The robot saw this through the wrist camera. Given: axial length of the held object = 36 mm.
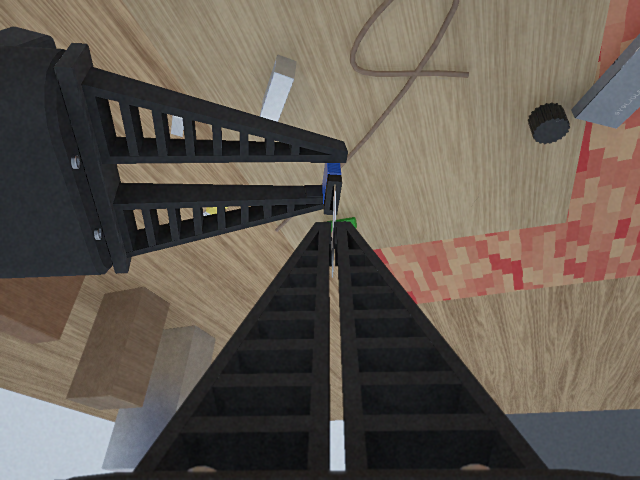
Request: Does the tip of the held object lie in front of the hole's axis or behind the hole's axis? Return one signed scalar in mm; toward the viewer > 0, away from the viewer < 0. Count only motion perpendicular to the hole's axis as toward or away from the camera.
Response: 11

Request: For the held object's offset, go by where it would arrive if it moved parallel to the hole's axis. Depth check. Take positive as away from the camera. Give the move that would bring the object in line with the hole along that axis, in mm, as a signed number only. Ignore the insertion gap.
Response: +11

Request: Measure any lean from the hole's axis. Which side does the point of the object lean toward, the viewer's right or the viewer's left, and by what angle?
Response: The viewer's right, 4°

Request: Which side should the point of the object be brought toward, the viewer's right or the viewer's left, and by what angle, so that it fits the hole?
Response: The viewer's left, 4°

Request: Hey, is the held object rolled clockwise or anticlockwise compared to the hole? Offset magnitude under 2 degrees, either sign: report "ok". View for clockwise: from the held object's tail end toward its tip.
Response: Anticlockwise
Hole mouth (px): (332, 198)
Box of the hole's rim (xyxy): [329, 186, 335, 210]
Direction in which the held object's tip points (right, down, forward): [0.05, -0.67, 0.74]
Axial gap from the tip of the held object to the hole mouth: 14 mm
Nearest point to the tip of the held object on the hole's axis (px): (334, 219)
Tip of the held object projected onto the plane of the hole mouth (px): (333, 176)
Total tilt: 4 degrees
